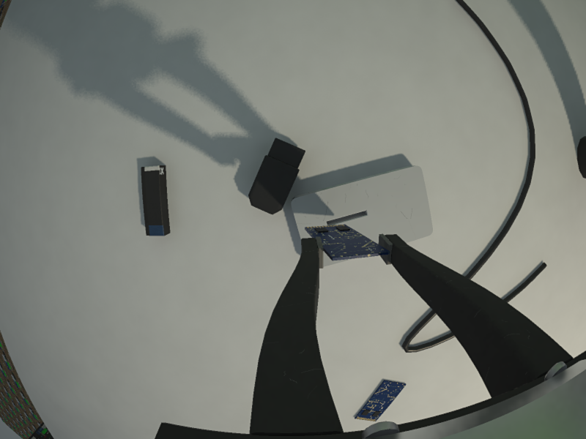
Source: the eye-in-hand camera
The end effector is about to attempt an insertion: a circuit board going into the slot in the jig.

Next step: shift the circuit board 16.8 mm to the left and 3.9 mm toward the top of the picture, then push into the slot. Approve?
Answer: No. That move goes the wrong way. Tilt the circuit board's back end 10 degrees to the left, pivoting on its leading end. Turn it 14 degrees anticlockwise, as seen from its back end. Shift the circuit board 16.8 mm to the right and 3.9 mm toward the top of the picture. Then slide it straight in.
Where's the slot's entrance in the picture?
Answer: x=347, y=218
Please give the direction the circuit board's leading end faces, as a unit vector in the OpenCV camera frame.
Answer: [-0.14, -0.18, 0.97]
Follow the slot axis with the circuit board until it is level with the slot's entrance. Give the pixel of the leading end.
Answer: x=323, y=223
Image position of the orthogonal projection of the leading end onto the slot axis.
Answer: x=349, y=221
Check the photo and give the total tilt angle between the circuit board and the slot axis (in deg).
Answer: 10
